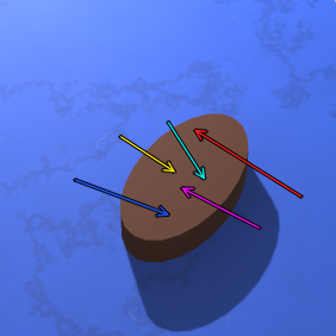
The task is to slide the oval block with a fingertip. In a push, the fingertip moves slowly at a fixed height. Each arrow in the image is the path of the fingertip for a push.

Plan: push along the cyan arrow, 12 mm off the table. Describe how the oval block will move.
It slides, and turns clockwise by about 20° (seen from above).
